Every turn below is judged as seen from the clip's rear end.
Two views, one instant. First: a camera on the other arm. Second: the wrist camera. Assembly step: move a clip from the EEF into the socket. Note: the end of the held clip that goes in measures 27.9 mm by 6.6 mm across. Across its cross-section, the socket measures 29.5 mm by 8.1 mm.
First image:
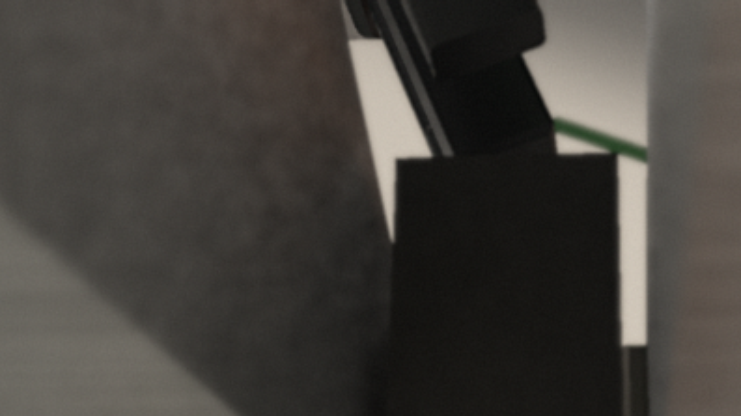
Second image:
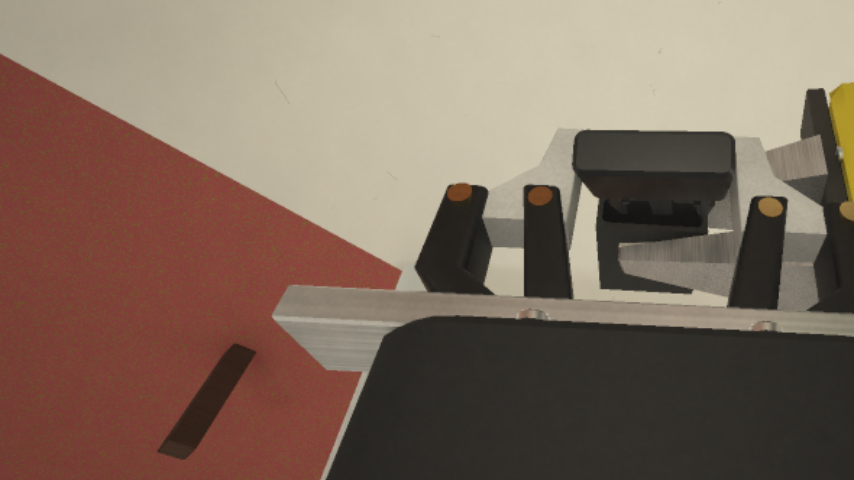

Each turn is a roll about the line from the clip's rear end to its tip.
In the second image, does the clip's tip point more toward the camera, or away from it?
away

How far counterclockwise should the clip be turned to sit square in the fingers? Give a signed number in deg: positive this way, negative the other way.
-0.6
